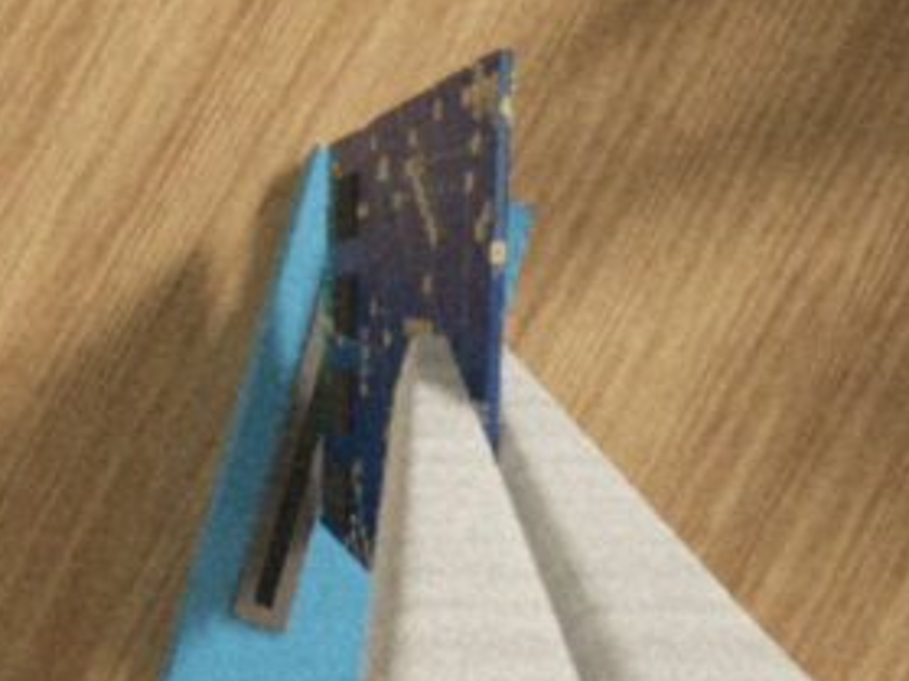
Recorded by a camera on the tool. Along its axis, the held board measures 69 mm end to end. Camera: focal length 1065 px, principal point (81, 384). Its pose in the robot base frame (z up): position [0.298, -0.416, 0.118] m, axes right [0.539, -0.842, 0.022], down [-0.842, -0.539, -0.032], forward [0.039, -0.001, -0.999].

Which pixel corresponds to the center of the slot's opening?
(313, 423)
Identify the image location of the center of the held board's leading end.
(328, 337)
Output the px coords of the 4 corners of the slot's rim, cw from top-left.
(354, 239), (374, 245), (272, 610), (252, 604)
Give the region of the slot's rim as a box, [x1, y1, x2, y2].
[252, 239, 374, 610]
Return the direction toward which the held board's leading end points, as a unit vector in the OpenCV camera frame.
[0.00, -0.09, 1.00]
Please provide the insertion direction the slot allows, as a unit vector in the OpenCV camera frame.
[-0.02, 0.03, 1.00]
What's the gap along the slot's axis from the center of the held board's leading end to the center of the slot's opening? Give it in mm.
Can't tell exactly when looking along the axis: about 0 to 11 mm. A side view would help.
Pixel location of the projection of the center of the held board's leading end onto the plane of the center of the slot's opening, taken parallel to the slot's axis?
(320, 339)
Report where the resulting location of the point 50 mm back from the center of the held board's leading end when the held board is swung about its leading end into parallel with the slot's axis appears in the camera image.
(440, 303)
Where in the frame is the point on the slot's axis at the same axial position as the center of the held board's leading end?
(321, 423)
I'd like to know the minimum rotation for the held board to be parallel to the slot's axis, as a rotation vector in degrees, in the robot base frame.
[-3, 7, 0]
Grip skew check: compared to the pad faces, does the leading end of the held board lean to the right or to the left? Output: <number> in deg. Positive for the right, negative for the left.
0
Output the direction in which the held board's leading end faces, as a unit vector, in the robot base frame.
[0.12, 0.05, -0.99]
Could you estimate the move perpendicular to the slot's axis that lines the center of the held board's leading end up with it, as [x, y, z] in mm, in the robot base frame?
[-12.4, -6.4, 0.0]
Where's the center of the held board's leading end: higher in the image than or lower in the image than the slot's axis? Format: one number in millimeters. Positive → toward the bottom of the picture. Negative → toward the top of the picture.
-13.8
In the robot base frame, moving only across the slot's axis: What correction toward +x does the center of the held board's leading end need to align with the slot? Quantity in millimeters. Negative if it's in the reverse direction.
-12.4
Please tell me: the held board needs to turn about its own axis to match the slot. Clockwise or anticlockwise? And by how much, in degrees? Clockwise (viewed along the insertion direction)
Clockwise, 16 degrees
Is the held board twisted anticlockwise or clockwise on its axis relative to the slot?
Anticlockwise
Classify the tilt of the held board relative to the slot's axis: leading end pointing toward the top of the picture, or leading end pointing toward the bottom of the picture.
Up
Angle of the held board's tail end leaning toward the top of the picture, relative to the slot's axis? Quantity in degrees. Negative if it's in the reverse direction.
-7
